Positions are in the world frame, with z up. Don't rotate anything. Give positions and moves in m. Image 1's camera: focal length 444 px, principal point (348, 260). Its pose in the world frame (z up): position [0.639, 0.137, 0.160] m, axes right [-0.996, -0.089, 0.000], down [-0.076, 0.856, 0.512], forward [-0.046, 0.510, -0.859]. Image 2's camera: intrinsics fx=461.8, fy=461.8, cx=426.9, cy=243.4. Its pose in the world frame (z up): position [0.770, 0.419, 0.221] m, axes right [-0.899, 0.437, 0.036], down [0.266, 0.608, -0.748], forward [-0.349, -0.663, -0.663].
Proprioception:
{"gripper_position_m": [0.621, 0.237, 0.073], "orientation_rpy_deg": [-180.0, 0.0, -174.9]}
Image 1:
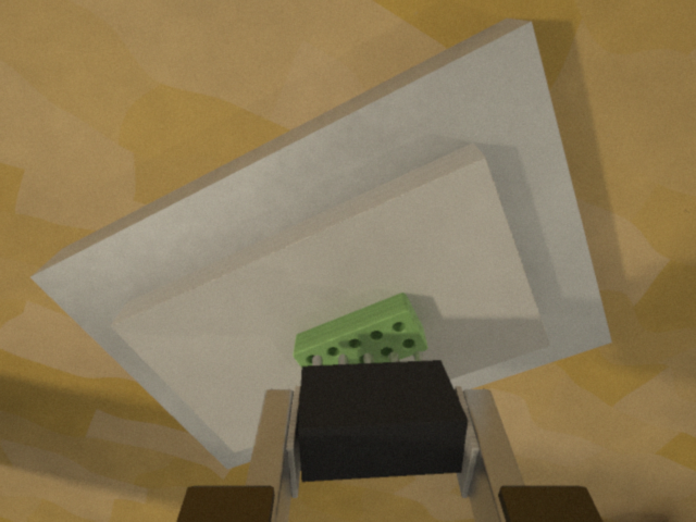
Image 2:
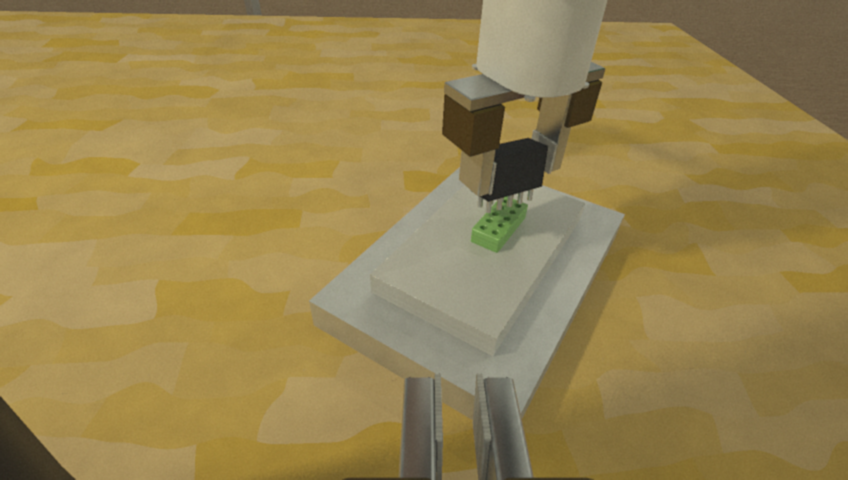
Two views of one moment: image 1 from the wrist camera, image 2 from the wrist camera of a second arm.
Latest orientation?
[-180.0, 0.0, -174.9]

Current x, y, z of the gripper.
[0.621, 0.237, 0.073]

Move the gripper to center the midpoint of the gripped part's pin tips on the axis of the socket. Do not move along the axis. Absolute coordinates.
[0.623, 0.238, 0.073]
